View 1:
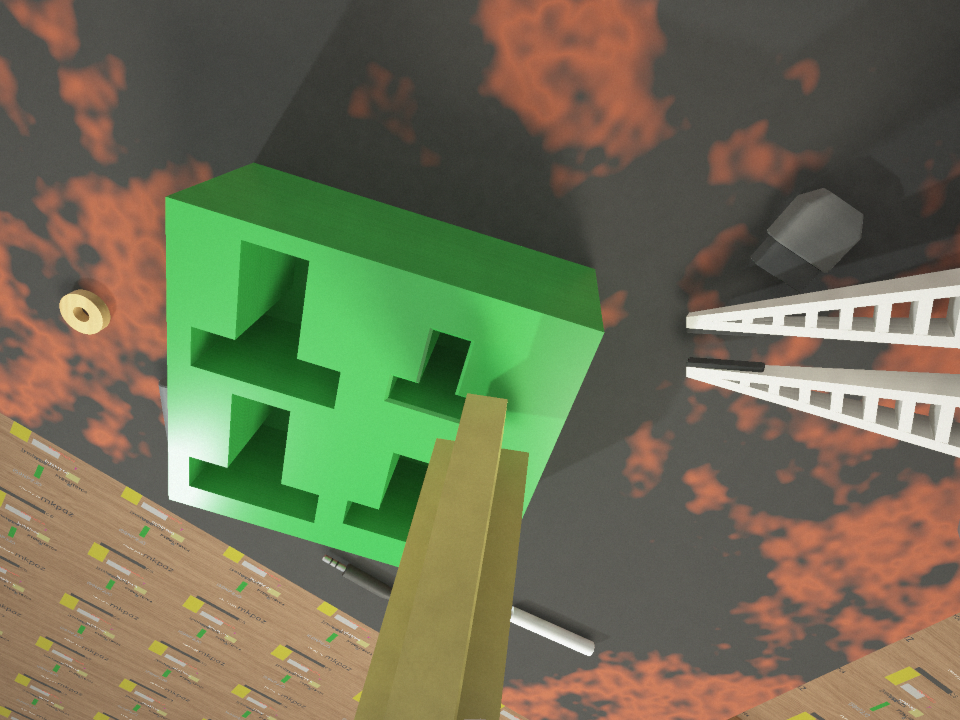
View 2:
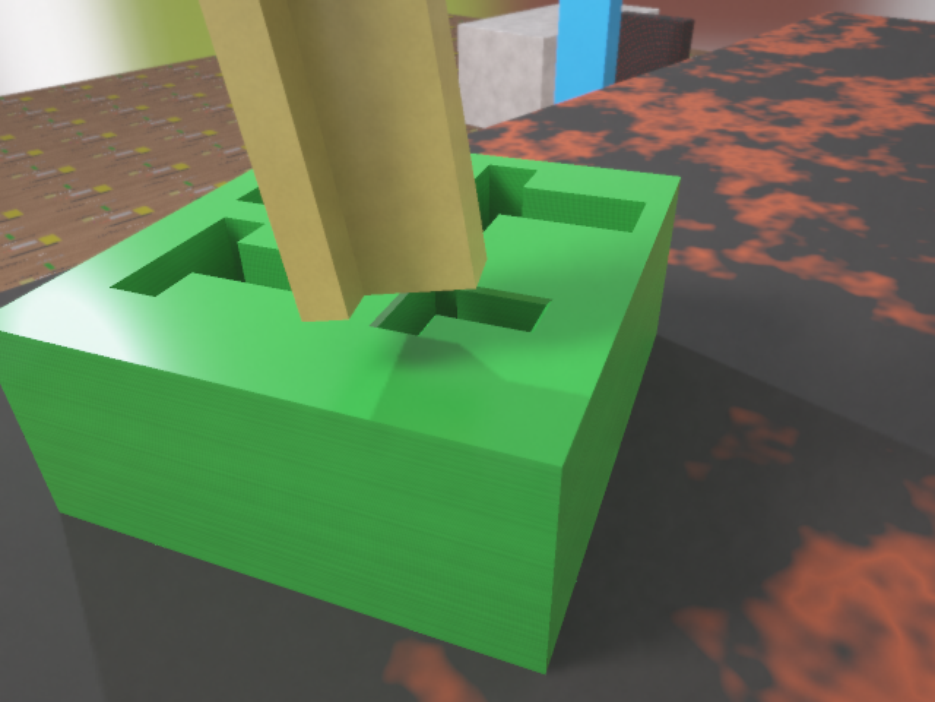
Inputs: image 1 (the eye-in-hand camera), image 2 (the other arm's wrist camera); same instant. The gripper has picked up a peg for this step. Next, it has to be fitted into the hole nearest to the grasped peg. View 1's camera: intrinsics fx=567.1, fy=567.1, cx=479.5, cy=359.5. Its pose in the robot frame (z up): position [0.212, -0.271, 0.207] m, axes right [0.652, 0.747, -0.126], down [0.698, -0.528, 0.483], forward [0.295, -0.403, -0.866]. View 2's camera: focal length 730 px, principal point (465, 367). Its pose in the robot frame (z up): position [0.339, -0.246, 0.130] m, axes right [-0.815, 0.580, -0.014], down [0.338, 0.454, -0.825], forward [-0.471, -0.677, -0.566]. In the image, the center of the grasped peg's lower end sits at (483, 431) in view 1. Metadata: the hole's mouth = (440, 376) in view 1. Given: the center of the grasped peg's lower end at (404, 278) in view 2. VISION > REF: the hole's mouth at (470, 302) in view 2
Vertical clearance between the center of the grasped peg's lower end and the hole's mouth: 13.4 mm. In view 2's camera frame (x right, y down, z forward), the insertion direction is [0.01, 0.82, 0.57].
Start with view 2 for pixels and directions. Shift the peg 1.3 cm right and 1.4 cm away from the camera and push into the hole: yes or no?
No. Tilt the peg's back end 8 deg right and 3 deg toward the camera, pivoting on its leading end. Twist it 11 deg clockwise, as seen from its back end. Then make that move, and push it straight in.
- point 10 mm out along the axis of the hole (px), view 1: (434, 392)
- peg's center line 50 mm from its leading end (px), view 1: (453, 581)
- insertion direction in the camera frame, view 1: [0.13, -0.48, 0.87]
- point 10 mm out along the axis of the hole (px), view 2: (470, 259)
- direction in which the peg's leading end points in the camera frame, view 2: [0.16, 0.84, 0.52]
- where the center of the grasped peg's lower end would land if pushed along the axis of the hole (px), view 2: (408, 340)
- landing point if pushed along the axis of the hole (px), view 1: (488, 407)
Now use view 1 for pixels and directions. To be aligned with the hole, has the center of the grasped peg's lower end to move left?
yes
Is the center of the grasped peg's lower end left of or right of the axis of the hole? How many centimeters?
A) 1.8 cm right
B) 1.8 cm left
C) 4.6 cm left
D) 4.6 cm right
A
